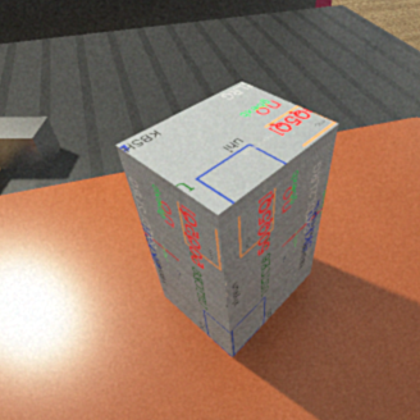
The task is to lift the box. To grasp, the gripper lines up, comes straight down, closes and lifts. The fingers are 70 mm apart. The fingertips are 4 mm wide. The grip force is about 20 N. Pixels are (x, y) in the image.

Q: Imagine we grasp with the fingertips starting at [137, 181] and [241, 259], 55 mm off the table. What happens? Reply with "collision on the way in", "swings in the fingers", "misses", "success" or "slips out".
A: collision on the way in
